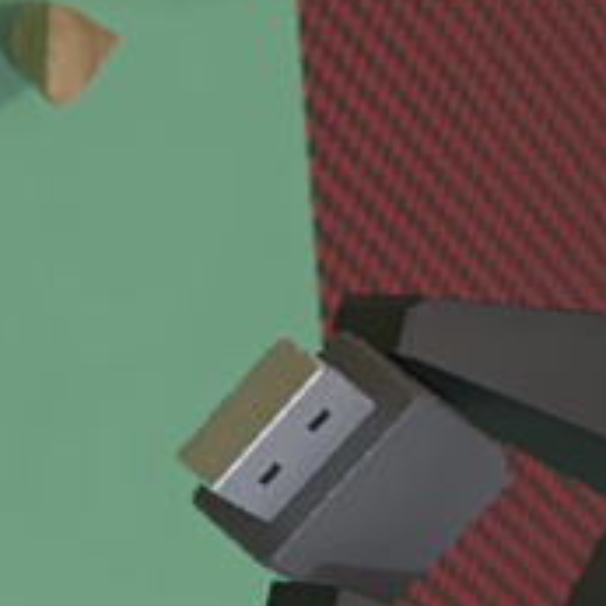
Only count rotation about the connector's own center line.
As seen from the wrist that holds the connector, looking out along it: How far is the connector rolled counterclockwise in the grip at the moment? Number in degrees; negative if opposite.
31
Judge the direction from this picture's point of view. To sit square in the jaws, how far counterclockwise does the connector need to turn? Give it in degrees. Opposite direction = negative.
31
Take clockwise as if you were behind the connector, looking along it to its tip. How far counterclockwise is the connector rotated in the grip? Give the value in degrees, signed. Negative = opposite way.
31
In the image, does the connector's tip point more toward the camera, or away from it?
Toward
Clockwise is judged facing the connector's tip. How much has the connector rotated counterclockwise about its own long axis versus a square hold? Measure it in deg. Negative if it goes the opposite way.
-31
